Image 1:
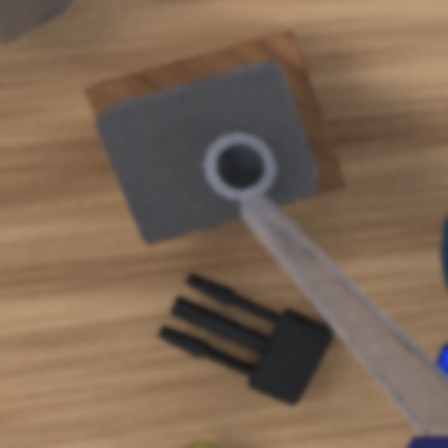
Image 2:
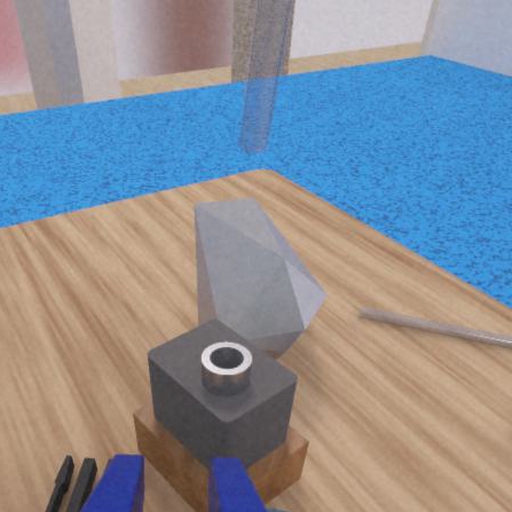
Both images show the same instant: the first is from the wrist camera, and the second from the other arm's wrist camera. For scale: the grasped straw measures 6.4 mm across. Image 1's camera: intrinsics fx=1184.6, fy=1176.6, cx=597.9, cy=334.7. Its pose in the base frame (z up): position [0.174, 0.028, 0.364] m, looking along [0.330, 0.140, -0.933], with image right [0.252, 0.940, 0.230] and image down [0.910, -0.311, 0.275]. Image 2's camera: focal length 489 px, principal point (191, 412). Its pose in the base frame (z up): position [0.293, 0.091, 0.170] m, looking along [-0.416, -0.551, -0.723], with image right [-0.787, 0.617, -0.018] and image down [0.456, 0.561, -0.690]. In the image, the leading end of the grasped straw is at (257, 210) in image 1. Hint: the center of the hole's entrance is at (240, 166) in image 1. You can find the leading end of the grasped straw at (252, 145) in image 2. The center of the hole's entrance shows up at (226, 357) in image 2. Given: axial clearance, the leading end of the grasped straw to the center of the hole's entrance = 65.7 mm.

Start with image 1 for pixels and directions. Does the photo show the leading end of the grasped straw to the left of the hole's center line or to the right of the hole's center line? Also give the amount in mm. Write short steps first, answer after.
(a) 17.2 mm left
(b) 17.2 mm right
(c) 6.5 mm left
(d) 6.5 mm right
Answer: Tip at (257, 210), hole at (240, 166)
Gap along the axis ≈ 65.7 mm
Pushed straight in, it lands at (267, 162)
Its miss has a component of 27.8 px right
Scale that way ≈ 4.29 px/mm
Offset = 27.8 / 4.29 = 6.5 mm
So: d

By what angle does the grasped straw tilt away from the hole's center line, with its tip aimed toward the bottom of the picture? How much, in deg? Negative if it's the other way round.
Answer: -1

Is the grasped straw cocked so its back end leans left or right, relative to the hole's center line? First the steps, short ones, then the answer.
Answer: Tip at (257, 210)
50 mm back along its center line: (311, 269)
If it were straight, that would be at (245, 268)
The difference has a component of 65.8 px right
At about 6.77 px/mm, that's 65.8 / 6.77 = 9.7 mm
Its back end leans asin(9.7 / 50) = 11° that way, so its tip points left
So: Right

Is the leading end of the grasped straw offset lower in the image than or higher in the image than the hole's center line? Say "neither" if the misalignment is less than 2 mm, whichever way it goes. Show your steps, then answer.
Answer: Tip at (257, 210), hole at (240, 166)
Gap along the axis ≈ 65.7 mm
Pushed straight in, it lands at (267, 162)
Its miss has a component of 3.3 px toward the top of the picture
Scale that way ≈ 4.12 px/mm
Offset = 3.3 / 4.12 = 0.8 mm
So: neither
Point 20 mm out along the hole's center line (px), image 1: (235, 179)
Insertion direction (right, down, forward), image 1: [-0.23, -0.28, 0.93]
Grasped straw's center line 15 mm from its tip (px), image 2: (264, 68)
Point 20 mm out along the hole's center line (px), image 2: (229, 305)
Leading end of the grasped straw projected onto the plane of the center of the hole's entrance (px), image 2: (237, 369)

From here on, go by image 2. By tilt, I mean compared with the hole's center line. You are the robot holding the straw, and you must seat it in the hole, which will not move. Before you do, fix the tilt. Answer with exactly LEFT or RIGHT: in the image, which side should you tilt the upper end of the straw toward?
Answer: LEFT

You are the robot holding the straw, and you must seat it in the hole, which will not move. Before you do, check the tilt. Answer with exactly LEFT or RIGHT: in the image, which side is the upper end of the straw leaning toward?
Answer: RIGHT
